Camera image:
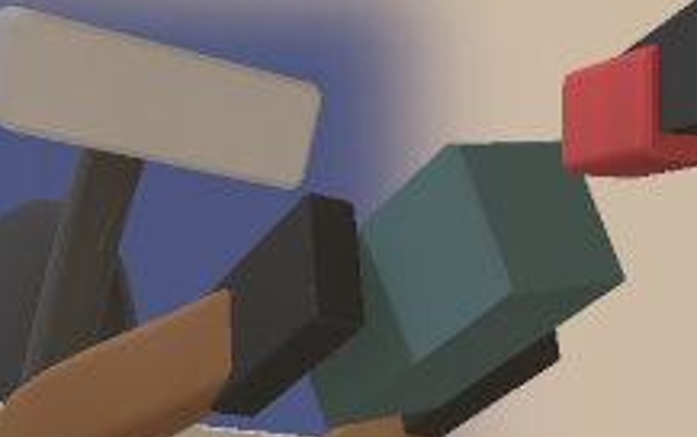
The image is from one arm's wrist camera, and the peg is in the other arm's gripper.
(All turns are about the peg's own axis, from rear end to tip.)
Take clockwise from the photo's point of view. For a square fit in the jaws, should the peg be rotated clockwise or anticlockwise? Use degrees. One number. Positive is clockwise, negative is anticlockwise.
+16
